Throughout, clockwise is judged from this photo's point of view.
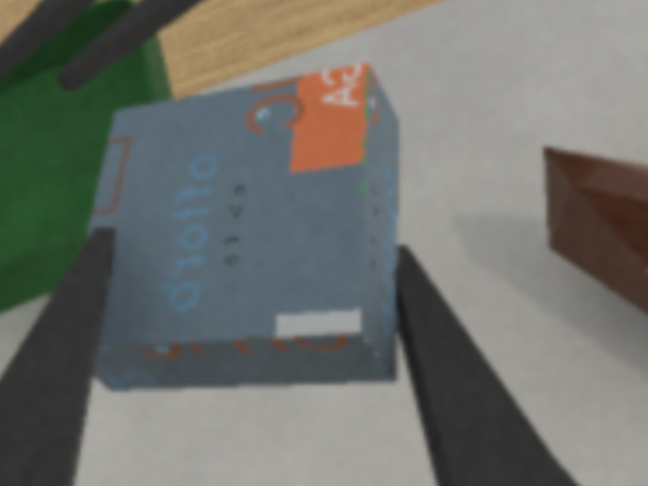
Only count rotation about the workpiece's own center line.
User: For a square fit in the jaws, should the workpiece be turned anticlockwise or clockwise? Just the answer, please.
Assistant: clockwise
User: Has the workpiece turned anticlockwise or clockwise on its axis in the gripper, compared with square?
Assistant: anticlockwise
